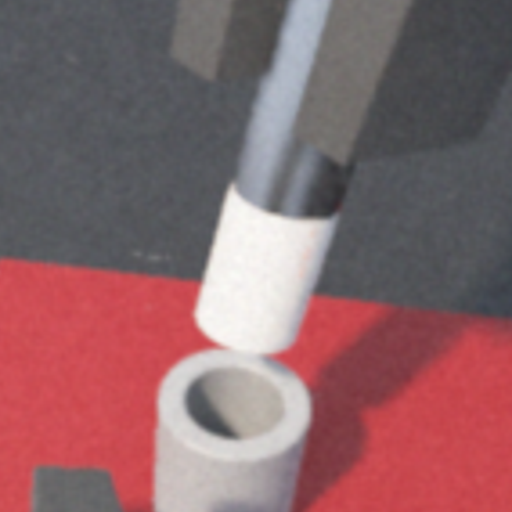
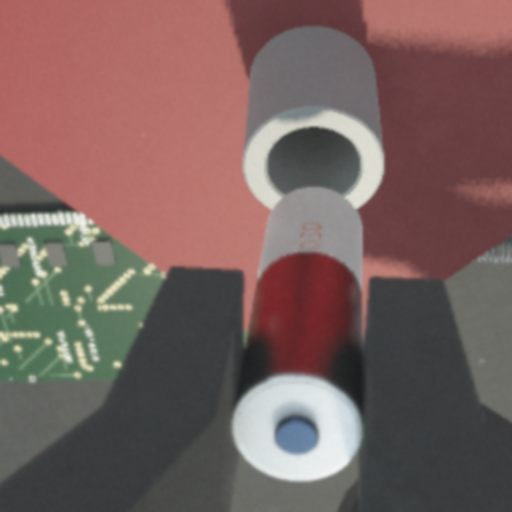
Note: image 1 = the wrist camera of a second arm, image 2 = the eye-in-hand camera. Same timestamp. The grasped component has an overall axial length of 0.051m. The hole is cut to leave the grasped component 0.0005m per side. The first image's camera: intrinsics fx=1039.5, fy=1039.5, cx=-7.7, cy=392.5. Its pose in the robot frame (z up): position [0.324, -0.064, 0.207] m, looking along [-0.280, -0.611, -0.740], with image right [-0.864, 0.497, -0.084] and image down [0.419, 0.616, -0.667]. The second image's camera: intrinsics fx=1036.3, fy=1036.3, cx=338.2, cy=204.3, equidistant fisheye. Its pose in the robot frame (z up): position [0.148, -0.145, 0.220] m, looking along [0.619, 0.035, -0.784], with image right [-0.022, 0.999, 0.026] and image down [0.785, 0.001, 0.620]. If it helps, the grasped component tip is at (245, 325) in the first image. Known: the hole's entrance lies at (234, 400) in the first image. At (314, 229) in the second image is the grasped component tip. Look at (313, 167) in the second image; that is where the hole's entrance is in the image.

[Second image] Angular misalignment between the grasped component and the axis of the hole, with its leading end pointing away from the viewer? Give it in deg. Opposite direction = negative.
14
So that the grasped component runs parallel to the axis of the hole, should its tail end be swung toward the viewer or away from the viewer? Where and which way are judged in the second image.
away
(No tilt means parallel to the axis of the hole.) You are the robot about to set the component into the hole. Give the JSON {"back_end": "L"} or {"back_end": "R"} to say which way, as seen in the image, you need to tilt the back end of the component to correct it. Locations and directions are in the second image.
{"back_end": "R"}
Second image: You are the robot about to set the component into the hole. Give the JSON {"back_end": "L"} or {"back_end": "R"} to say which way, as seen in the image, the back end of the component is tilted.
{"back_end": "L"}
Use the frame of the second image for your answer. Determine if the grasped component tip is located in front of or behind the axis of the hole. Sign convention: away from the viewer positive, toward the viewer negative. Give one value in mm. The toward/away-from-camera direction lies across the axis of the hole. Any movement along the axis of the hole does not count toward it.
0
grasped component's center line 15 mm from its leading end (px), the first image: (273, 234)
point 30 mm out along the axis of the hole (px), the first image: (254, 251)
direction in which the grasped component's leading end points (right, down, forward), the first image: [-0.10, 0.78, 0.62]
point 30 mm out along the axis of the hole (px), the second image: (315, 294)
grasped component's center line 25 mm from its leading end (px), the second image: (307, 314)
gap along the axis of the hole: 16 mm
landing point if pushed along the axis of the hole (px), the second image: (313, 166)
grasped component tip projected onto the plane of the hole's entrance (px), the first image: (235, 399)
